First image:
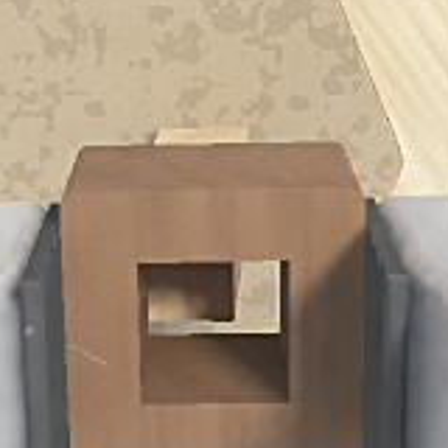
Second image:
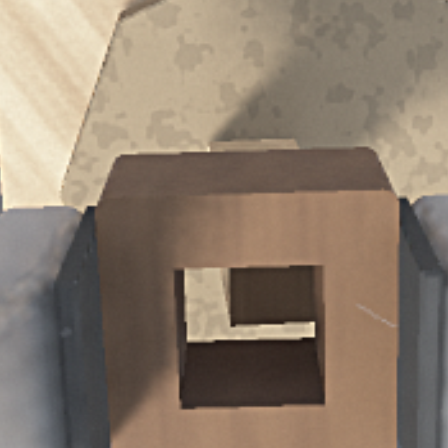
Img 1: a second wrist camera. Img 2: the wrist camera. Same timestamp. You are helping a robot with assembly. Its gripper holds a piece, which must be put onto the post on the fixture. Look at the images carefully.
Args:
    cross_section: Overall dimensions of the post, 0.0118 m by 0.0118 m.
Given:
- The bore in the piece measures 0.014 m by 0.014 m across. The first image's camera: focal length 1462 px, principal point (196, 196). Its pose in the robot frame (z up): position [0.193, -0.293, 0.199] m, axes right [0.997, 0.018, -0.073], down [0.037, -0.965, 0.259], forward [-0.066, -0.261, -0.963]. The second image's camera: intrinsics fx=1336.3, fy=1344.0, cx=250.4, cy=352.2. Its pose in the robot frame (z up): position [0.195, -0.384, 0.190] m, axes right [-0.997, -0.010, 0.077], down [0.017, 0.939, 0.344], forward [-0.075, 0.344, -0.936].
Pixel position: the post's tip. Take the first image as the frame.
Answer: (178, 268)

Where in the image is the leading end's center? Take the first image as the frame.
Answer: (213, 271)

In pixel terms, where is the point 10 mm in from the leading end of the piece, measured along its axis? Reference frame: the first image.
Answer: (213, 301)

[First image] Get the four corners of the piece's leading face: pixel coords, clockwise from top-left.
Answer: (76, 145), (345, 140), (343, 391), (87, 395)

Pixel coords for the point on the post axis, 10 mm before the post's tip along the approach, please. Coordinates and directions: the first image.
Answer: (169, 299)

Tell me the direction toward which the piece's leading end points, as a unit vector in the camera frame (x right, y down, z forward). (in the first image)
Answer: [0.01, -0.26, 0.97]

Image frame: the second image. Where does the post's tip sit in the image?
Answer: (283, 272)

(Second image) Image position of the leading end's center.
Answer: (249, 278)

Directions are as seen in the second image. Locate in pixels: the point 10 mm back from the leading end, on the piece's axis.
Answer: (249, 307)

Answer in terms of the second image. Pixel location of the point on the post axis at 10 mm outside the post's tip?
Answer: (292, 300)

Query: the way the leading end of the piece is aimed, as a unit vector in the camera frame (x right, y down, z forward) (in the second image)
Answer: [-0.01, -0.35, 0.94]

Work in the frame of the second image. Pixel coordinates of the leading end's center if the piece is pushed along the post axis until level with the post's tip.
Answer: (248, 275)

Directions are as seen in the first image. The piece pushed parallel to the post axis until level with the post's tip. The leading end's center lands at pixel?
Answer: (213, 267)

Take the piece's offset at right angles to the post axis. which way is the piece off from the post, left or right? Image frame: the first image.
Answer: right

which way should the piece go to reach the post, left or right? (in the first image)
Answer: left

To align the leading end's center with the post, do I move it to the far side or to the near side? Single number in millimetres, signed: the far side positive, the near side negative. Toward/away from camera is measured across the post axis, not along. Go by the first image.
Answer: 1

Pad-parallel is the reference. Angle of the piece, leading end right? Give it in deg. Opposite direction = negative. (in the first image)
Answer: 0

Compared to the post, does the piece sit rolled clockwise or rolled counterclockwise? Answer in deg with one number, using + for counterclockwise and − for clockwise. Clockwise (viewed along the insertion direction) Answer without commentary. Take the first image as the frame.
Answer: 0

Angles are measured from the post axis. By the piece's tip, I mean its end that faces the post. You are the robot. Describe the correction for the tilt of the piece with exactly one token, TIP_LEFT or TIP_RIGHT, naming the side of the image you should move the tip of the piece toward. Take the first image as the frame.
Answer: TIP_RIGHT

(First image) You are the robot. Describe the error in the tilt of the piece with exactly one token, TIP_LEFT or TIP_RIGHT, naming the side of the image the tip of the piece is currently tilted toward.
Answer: TIP_LEFT
